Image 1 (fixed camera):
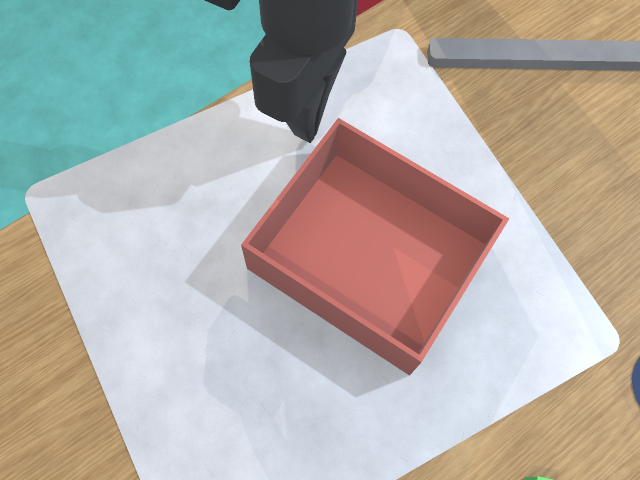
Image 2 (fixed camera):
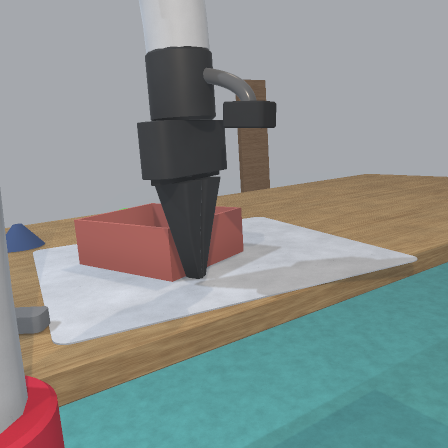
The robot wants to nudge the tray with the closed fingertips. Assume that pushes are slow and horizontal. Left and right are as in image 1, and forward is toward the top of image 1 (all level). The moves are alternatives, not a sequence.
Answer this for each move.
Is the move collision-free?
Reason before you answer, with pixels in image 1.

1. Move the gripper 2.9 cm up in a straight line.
Path of the gripper's tip: [305, 135] to [305, 118]
Height above the table: 0.8 cm to 3.7 cm
Nothing is in the way.
Answer: Yes

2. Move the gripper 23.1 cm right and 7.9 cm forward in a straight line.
Path of the gripper's tip: [305, 135] to [542, 66]
Height above the table: 0.8 cm to 0.8 cm
After 2.5 cm, a finger hits the tray at [337, 118].
Answer: No

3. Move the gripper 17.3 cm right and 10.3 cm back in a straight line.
Path of the gripper's tip: [305, 135] to [501, 240]
Height above the table: 0.8 cm to 0.8 cm
After 1.6 cm, a finger hits the tray at [325, 135].
Answer: No
